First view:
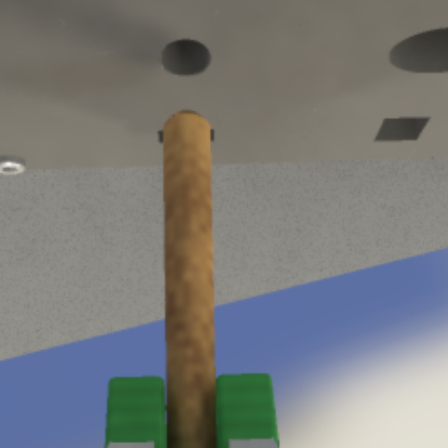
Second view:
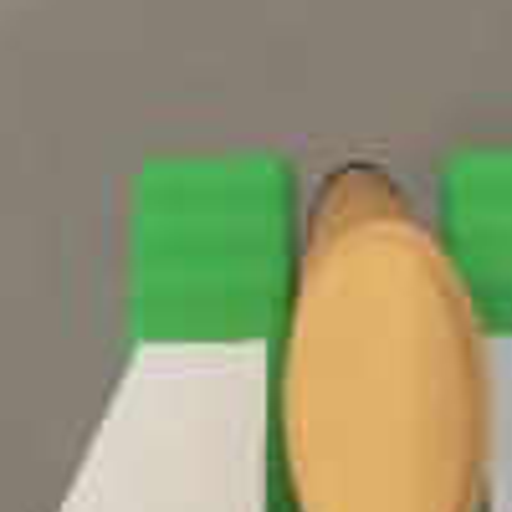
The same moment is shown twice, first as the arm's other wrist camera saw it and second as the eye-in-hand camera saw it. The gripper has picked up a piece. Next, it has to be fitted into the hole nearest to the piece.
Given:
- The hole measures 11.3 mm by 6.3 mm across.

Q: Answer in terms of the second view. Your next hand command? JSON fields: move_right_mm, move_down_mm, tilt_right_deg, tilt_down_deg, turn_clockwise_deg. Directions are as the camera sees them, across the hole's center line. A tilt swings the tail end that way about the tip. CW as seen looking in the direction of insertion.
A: {"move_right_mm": 0.0, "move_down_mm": 0.1, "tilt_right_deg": -1, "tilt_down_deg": 0, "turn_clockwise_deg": 0}
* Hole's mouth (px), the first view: [185, 59]
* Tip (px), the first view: [186, 123]
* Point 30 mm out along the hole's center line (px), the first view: [191, 292]
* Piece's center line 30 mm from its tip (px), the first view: [190, 362]
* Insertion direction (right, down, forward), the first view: [-0.03, -0.98, 0.18]
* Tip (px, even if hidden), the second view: [361, 268]
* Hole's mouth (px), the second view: [361, 261]
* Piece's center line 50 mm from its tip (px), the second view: [374, 335]
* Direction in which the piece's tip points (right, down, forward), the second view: [0.00, 0.04, 1.00]
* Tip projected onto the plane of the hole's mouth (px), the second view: [361, 259]
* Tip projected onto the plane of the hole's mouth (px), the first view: [184, 59]
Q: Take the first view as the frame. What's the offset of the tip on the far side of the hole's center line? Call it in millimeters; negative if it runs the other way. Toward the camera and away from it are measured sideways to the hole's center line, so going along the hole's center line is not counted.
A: 0.1
